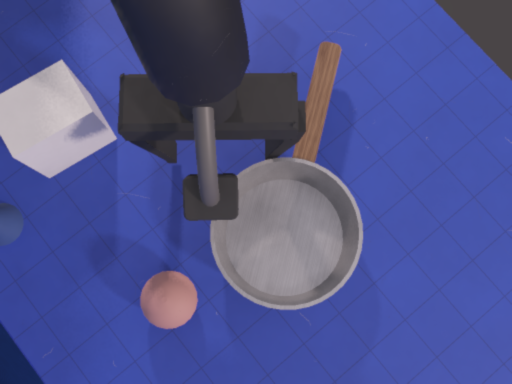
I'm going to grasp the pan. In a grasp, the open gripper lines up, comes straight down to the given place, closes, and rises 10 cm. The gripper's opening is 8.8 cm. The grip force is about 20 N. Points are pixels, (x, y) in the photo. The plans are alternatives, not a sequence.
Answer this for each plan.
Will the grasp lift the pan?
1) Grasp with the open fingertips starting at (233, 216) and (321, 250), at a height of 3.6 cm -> No.
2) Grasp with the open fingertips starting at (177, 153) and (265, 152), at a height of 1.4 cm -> No.
